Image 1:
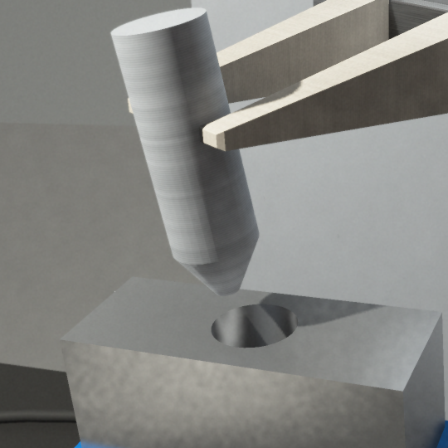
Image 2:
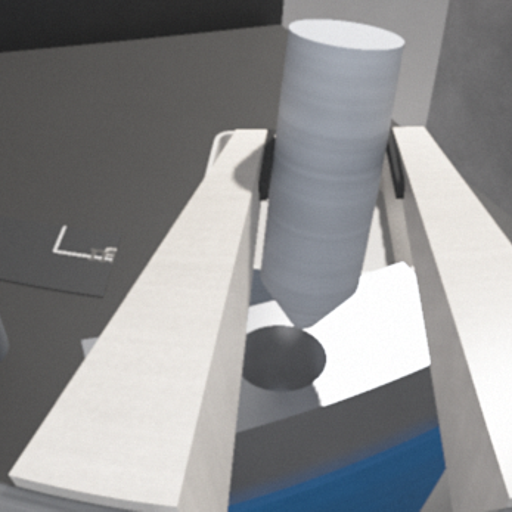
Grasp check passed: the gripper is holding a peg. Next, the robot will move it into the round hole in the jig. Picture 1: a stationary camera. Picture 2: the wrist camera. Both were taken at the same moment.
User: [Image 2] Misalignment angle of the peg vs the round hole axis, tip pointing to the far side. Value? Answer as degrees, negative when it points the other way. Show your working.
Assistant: If it were straight, the peg would be seen about 44° from end-on
It's seen about 50° from end-on
Its back end leans 50 - 44 = 6° to the far side, so its tip points to the near side
Final answer: -6

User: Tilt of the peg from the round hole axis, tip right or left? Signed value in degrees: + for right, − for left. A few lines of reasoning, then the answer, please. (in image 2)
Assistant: Tip at (303, 320)
50 mm back along its center line: (330, 145)
If it were straight, that would be at (312, 153)
The difference has a component of 17.9 px right
At about 4.7 px/mm, that's 17.9 / 4.7 = 3.8 mm
Its back end leans asin(3.8 / 50) = 4° that way, so its tip points left
Final answer: -4

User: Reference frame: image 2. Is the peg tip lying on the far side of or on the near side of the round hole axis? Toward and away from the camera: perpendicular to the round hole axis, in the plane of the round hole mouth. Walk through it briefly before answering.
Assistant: Image 2: tip at (303, 320), round hole at (280, 356)
Image 1: tip at (227, 290), round hole at (254, 325)
Let g be the gap along the axis, d the offset away from image 2's camera, and s the offset to the right in image 2
s ≈ 5.3 mm
In image 2 it looks 9.7 mm out along the axis: 0.66 g + 0.76 d - 0.02 s = 9.7
In image 1 it looks 10.3 mm out along the axis: 0.87 g - 0.29 d + 0.39 s = 10.3
Solving: g = 10.7 mm, d = 3.6 mm
Final answer: far side

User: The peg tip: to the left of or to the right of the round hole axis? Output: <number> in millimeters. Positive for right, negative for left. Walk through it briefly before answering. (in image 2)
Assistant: Tip at (303, 320), round hole at (280, 356)
Gap along the axis ≈ 10.6 mm
Pushed straight in, it lands at (301, 347)
Its miss has a component of 20.7 px right
Scale that way ≈ 3.89 px/mm
Offset = 20.7 / 3.89 = 5.3 mm
Final answer: 5.3
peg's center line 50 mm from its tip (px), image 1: (183, 118)
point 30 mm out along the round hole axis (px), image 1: (243, 225)
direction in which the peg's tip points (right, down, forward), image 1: [0.21, 0.90, 0.37]
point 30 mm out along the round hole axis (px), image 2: (282, 273)
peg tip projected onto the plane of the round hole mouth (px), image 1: (232, 324)
